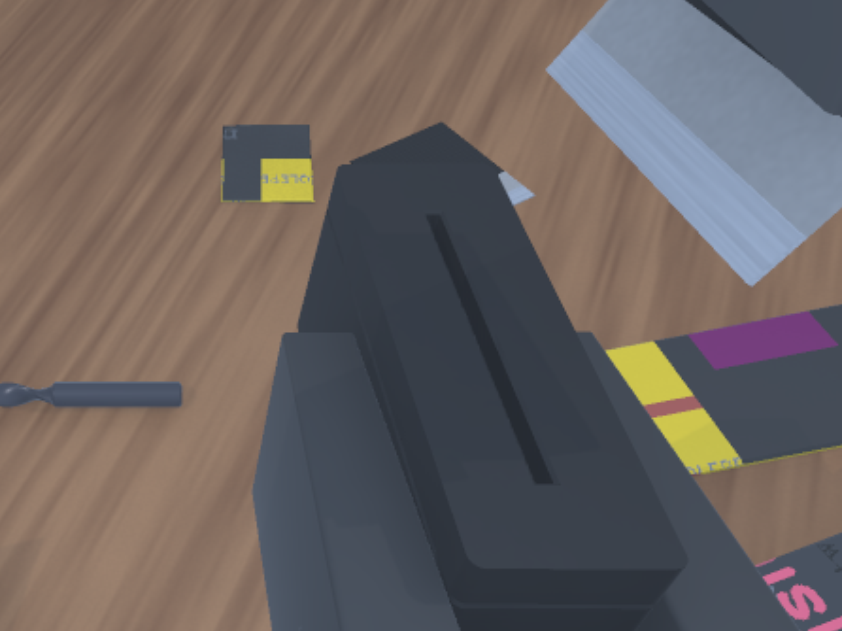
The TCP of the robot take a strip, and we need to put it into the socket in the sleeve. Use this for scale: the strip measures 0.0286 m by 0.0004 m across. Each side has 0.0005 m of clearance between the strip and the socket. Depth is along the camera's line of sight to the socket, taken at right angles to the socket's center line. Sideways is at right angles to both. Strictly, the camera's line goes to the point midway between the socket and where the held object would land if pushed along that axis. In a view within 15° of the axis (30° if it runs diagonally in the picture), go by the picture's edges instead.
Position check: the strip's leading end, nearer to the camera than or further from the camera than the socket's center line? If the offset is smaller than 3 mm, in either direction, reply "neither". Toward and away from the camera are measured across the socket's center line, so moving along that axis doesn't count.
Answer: neither
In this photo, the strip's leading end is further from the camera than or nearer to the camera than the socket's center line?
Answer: nearer
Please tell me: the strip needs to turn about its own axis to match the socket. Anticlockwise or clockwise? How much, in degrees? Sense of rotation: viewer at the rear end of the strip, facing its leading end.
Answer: anticlockwise, 3°
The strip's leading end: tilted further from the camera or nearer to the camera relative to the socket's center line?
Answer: nearer
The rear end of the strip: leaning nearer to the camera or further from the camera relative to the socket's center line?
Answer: further
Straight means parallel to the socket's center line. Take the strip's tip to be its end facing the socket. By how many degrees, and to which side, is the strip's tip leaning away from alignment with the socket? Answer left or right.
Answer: 19 degrees, left
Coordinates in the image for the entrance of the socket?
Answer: (483, 331)
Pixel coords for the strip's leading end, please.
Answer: (632, 161)
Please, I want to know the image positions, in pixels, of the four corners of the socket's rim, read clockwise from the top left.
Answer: (426, 212), (440, 212), (555, 481), (536, 481)
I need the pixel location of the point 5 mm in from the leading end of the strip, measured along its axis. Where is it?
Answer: (688, 105)
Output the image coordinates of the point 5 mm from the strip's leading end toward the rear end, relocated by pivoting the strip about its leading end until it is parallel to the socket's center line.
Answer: (660, 104)
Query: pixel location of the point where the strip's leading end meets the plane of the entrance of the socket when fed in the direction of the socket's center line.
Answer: (534, 363)
